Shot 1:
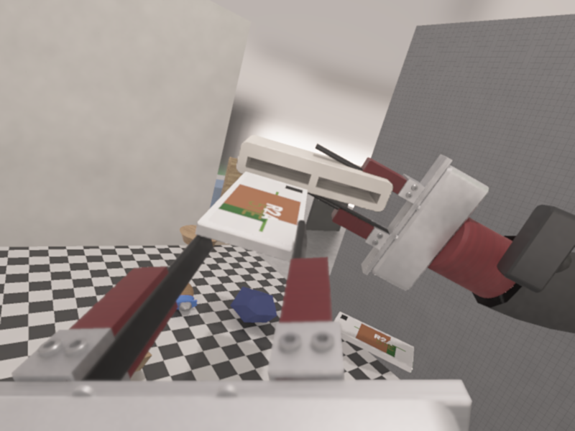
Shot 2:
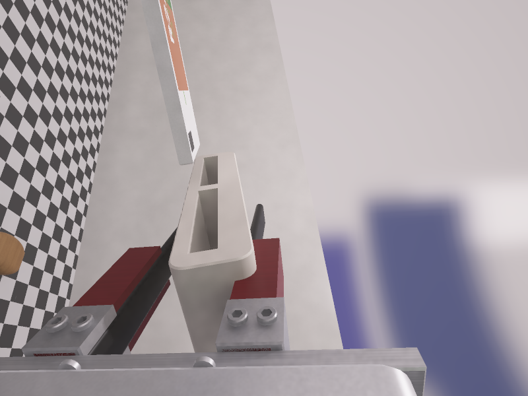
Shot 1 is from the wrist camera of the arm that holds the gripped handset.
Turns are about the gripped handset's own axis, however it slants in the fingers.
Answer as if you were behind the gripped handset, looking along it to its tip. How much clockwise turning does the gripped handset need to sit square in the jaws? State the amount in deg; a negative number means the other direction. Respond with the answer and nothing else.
-22

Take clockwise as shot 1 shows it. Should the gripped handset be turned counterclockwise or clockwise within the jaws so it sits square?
Counterclockwise
